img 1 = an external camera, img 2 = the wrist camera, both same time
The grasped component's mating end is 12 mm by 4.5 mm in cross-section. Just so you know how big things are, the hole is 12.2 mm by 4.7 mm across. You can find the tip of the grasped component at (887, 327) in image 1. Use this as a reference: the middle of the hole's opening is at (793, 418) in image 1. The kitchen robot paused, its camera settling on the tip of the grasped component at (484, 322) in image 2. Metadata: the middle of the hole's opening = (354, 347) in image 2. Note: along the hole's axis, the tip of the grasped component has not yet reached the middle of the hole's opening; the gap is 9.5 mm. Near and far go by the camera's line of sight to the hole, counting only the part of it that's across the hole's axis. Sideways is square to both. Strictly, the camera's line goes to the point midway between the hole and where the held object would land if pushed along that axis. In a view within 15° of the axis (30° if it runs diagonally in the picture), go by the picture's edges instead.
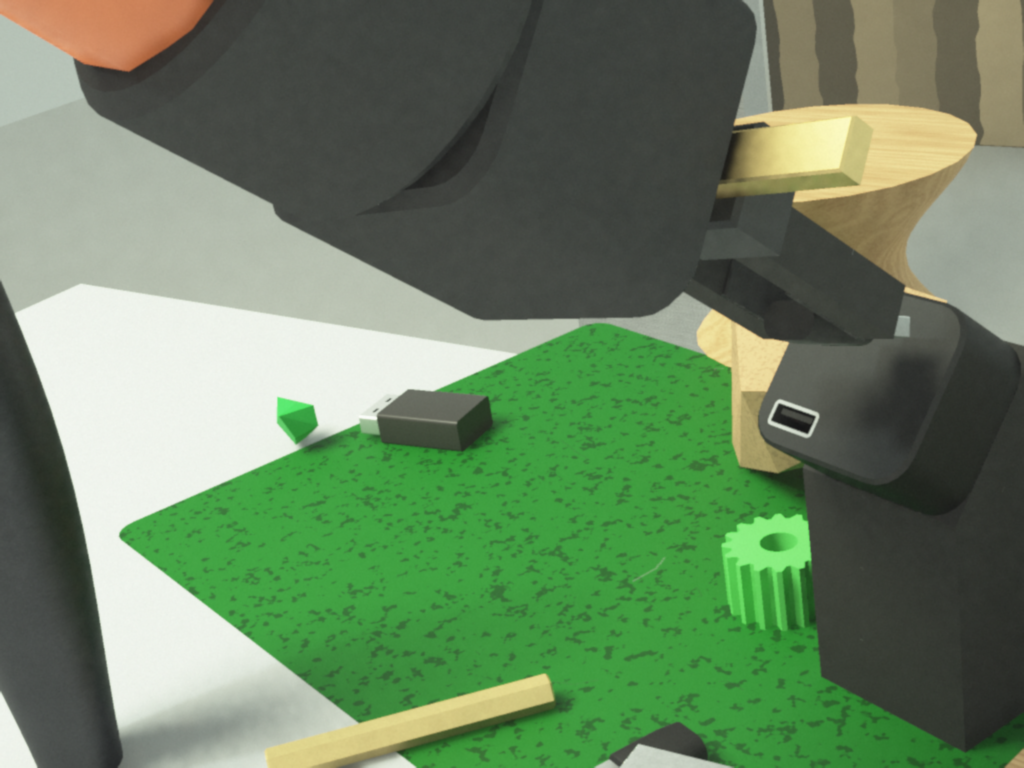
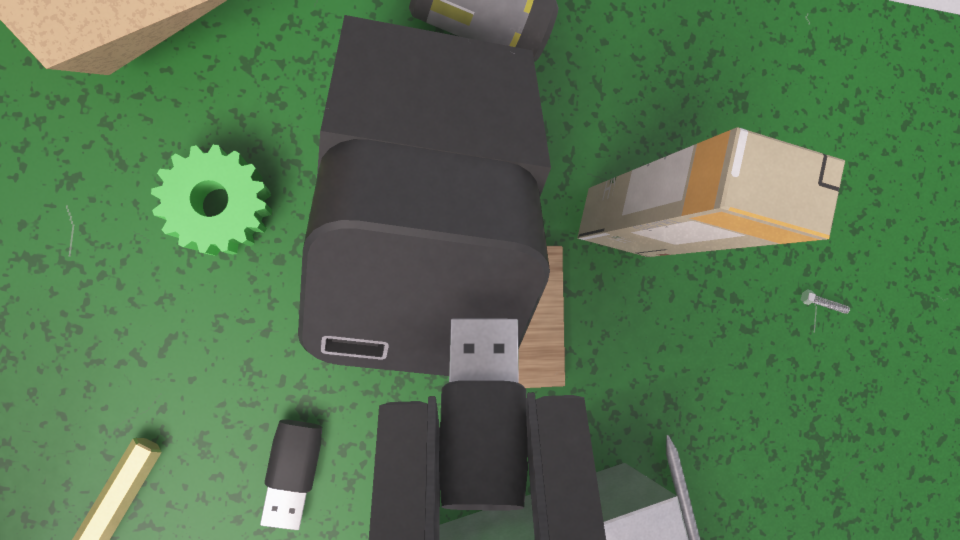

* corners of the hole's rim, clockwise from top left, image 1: (778, 402), (816, 416), (808, 434), (770, 420)
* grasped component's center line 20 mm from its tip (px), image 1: (827, 323)
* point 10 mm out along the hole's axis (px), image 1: (767, 404)
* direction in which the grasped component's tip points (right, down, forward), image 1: [0.78, 0.02, 0.63]
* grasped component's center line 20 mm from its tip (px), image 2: (483, 433)
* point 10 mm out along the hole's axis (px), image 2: (350, 387)
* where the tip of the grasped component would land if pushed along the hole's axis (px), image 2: (482, 283)
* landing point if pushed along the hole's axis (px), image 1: (911, 343)

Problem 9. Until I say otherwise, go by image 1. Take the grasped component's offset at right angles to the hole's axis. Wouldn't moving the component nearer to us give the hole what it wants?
No

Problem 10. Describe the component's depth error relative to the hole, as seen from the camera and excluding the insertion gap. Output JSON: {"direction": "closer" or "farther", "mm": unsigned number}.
{"direction": "closer", "mm": 17}

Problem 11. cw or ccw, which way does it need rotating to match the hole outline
cw

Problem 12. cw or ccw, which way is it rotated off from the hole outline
ccw

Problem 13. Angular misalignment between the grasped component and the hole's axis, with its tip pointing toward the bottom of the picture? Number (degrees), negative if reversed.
-18

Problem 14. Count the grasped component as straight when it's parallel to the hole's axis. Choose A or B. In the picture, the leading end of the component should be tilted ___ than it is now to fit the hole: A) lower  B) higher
A

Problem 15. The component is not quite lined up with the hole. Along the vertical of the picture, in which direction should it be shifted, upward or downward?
Downward

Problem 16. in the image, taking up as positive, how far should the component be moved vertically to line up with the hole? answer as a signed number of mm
-28 mm

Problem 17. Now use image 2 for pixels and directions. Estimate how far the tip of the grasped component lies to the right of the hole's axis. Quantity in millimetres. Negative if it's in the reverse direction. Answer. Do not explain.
25

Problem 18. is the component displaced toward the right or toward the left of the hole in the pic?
toward the right
